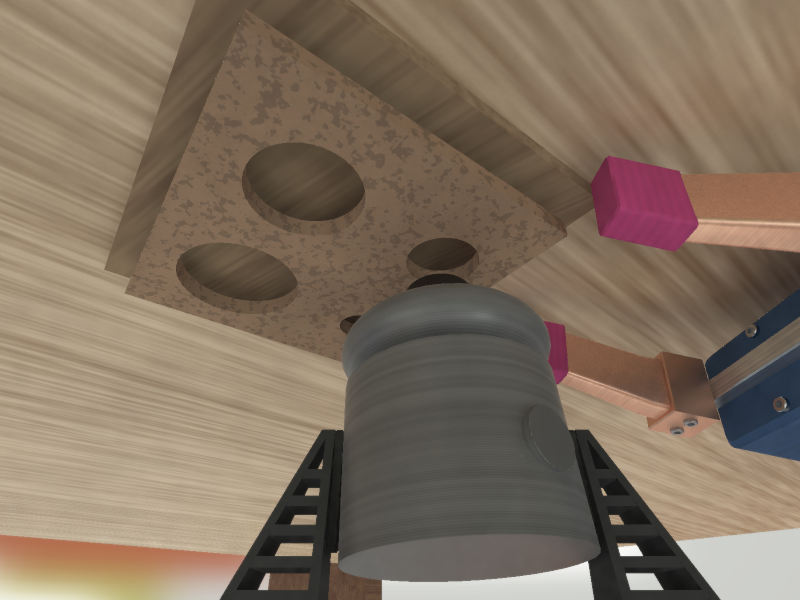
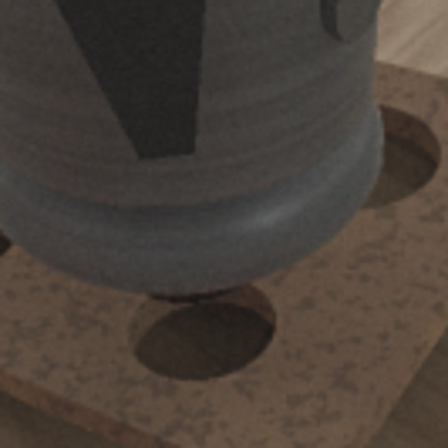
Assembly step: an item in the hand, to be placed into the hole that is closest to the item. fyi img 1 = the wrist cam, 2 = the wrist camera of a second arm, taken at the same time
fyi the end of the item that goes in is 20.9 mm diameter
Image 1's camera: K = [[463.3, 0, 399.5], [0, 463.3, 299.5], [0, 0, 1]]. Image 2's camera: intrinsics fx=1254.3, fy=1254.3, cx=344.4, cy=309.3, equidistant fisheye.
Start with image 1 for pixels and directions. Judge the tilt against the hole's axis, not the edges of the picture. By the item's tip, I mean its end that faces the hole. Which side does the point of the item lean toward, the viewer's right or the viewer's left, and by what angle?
The viewer's left, 2°

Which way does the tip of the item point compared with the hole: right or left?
Left

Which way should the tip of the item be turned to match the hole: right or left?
Right

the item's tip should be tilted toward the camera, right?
yes

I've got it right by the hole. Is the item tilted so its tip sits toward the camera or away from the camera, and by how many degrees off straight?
Tip away from the camera, 3°

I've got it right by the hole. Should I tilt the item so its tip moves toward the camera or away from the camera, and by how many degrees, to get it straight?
Tip toward the camera, 3°

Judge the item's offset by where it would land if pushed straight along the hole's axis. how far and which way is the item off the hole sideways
2 mm left

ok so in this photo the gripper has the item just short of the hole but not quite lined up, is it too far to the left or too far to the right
too far to the left
